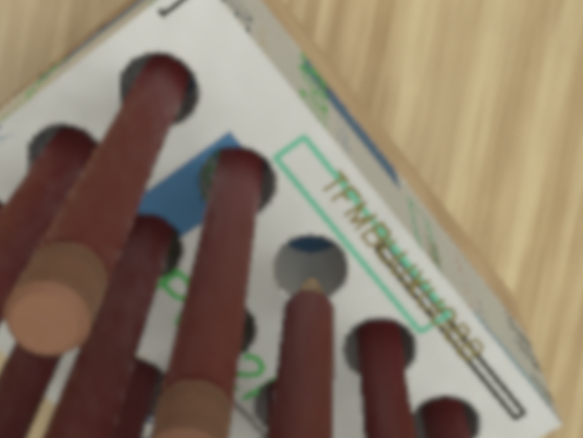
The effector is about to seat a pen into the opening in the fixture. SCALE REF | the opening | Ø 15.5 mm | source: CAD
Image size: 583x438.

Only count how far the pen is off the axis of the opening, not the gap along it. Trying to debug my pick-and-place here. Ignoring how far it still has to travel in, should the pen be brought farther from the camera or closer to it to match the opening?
Farther
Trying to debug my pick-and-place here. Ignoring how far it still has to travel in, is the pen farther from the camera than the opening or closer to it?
Closer
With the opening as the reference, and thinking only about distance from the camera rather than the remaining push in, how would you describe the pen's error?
Closer to the camera than the target
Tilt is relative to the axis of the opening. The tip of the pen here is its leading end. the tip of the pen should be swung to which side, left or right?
left
